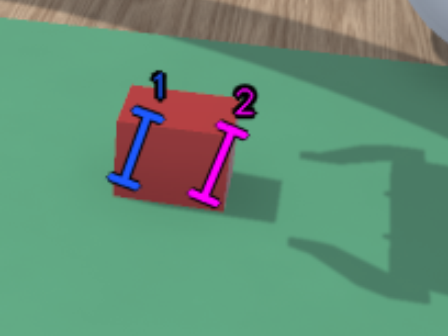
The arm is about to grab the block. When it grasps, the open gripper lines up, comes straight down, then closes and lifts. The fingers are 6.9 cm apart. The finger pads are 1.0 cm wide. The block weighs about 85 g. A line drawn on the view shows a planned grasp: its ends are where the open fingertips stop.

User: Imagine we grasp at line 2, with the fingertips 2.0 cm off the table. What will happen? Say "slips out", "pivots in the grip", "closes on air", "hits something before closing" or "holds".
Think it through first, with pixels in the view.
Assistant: Open fingertips: [203, 198] and [232, 130]
Way in: clear.
The fingers overlap it by 2.3 cm from their tips.
Width at the pads: 3.9 cm
Once gripped, the pads press on it head-on.
Weight: about 85 g
Center of mass: [176, 147], 2.4 cm horizontally from the middle of where it's gripped
The pads can hold that.
Answer: holds
